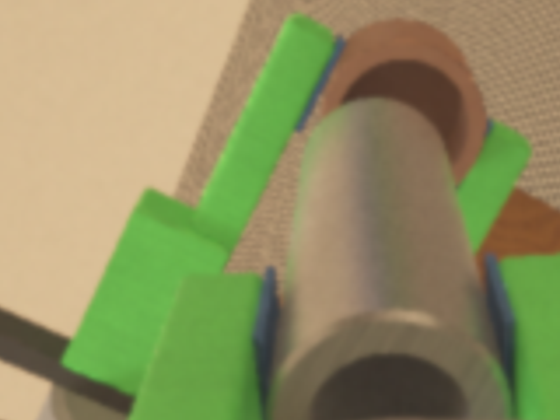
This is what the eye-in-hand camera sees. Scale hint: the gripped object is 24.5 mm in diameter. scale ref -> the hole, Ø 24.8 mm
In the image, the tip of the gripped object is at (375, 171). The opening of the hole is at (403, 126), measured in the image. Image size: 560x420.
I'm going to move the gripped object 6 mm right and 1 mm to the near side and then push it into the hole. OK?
Yes. It's already straight, so go ahead.
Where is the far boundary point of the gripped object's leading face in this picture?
(382, 240)
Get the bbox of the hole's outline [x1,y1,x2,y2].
[336, 59, 469, 190]
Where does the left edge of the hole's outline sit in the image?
(336, 133)
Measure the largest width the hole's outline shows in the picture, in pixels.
134 px
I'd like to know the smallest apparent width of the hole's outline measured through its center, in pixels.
131 px
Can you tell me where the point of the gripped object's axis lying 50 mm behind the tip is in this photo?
(382, 290)
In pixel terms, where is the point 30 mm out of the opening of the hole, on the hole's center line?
(410, 175)
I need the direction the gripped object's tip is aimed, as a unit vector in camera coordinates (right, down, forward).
[-0.03, -0.46, 0.89]
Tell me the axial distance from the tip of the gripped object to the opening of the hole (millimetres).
23 mm
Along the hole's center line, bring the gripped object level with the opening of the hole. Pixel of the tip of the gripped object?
(373, 134)
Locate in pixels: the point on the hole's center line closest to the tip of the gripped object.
(408, 163)
